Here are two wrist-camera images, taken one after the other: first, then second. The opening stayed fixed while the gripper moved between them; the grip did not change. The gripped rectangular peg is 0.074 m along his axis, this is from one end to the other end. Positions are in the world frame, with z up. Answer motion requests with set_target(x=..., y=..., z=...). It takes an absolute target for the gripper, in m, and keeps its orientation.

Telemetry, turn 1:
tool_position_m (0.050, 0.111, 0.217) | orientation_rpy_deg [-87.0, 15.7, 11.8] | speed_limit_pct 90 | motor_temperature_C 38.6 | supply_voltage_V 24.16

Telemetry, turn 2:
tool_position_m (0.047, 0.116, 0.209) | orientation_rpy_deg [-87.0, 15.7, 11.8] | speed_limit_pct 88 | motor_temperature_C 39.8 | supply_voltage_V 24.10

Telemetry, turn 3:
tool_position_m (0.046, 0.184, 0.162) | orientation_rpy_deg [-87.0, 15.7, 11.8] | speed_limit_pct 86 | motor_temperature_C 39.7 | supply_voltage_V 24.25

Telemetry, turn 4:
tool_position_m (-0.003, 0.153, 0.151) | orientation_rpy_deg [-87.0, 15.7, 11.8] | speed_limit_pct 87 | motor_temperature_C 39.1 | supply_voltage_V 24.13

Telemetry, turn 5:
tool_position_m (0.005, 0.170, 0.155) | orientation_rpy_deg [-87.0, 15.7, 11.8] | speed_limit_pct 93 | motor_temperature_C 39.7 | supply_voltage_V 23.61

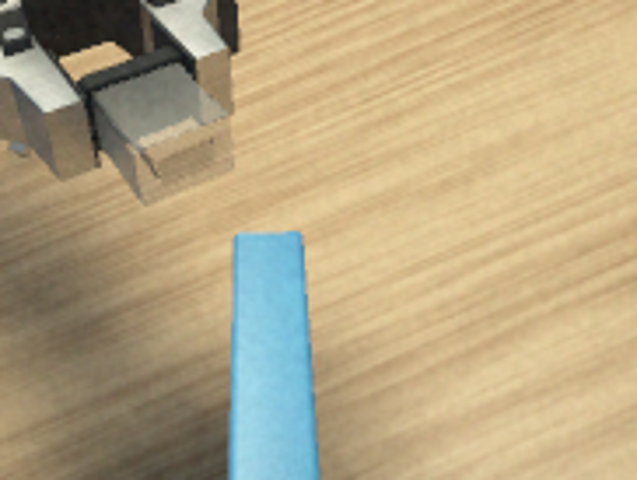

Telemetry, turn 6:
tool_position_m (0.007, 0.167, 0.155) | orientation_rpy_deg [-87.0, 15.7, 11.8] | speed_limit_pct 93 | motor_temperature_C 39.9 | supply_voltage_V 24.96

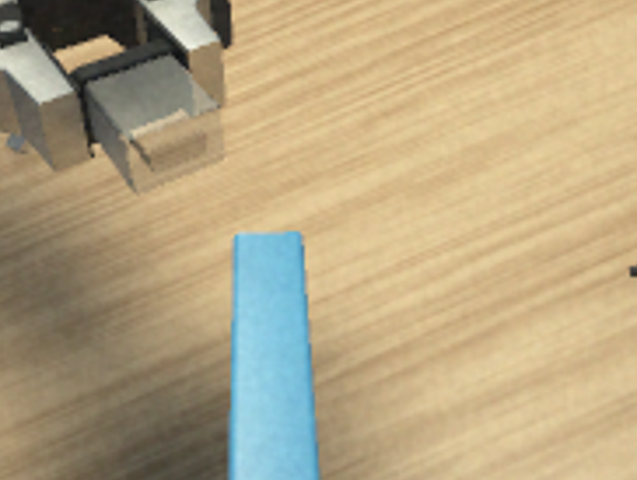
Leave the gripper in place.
set_target(x=0.007, y=0.167, z=0.155)

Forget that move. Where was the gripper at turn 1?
(0.050, 0.111, 0.217)
